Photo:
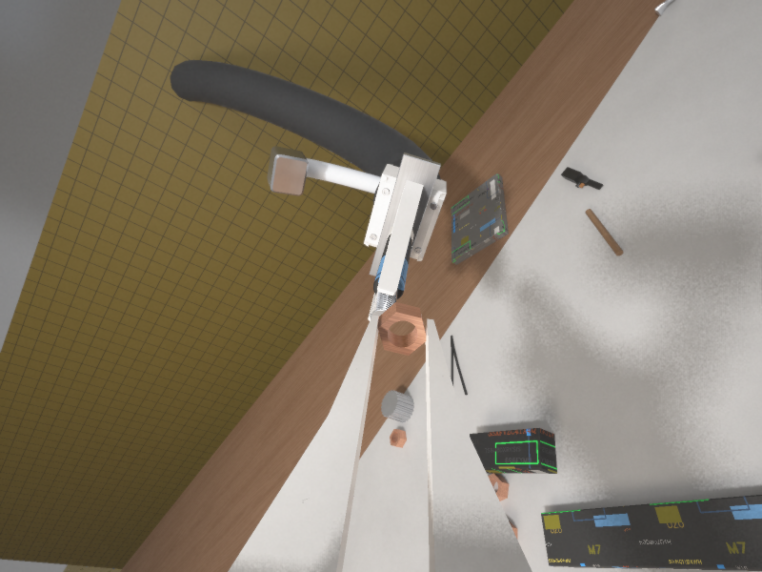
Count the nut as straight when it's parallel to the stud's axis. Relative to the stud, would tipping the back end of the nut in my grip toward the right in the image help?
No
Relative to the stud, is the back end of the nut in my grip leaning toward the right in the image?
Yes
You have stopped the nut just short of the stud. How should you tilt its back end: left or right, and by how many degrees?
Left, 6°
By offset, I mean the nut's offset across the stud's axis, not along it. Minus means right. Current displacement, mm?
-8.4 mm
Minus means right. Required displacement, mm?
8.4 mm
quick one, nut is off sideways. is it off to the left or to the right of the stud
to the right
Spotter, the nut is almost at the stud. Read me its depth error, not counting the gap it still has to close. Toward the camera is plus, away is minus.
+14.2 mm
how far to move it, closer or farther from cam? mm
farther, 14.2 mm
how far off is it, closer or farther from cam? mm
closer, 14.2 mm
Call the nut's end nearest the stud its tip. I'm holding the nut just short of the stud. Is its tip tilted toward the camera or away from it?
Away from the camera.
